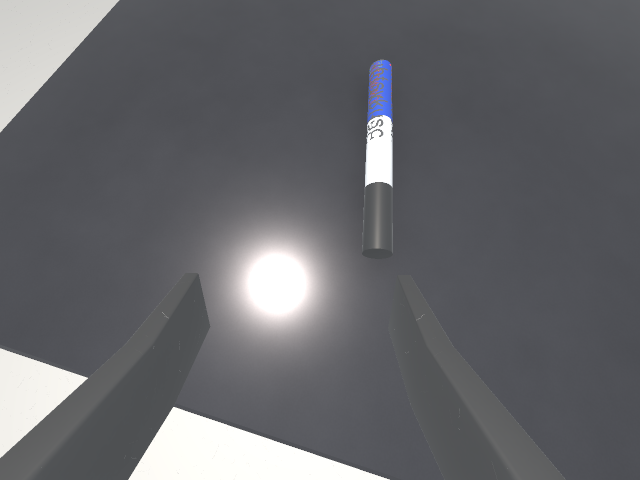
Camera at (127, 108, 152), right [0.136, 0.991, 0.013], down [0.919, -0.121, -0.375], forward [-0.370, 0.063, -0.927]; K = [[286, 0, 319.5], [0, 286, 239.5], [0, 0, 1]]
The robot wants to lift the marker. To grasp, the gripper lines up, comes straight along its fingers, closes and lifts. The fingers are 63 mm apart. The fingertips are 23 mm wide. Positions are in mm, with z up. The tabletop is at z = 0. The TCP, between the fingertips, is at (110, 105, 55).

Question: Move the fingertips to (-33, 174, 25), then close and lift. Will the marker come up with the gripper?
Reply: No

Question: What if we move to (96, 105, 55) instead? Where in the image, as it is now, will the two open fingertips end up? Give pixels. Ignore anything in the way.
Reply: (205, 262) and (383, 264)

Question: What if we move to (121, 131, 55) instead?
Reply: (284, 327) and (476, 328)
